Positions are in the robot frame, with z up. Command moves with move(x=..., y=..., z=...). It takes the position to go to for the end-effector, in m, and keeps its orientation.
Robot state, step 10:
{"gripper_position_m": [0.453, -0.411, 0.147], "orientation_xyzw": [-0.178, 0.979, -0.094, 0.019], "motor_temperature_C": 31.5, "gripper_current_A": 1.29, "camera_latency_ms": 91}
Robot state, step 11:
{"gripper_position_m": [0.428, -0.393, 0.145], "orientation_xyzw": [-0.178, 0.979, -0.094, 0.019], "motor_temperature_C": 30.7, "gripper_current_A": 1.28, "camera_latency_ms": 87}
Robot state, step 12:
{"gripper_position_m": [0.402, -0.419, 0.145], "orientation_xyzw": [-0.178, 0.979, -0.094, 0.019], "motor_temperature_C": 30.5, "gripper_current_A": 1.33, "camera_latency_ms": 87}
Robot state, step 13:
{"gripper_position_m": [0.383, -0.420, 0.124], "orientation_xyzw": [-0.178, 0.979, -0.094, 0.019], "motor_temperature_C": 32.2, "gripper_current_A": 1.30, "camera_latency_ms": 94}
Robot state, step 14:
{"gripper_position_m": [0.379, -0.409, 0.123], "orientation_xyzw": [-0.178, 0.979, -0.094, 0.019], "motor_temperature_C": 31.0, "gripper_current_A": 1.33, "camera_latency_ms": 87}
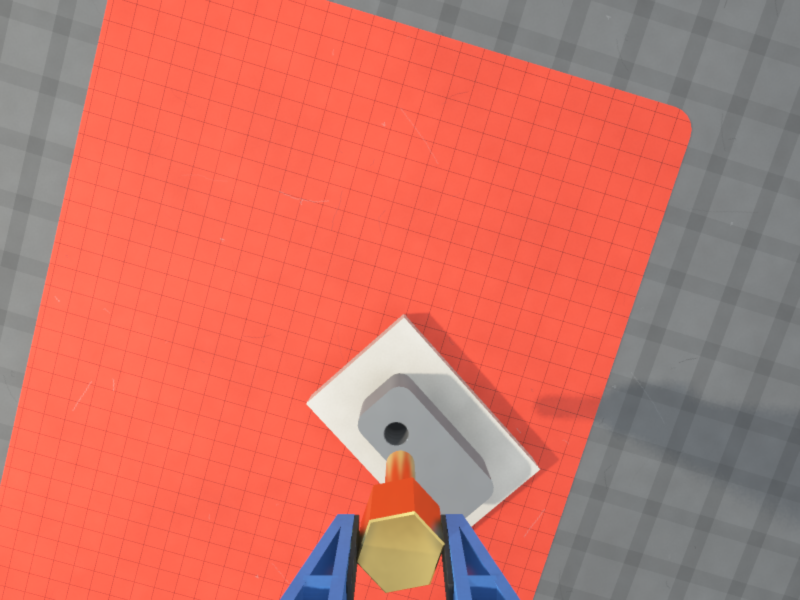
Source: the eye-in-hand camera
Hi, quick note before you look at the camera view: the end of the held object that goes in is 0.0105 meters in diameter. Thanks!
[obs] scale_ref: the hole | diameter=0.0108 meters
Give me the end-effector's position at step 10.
[0.453, -0.411, 0.147]

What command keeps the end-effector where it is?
move(x=0.379, y=-0.409, z=0.123)
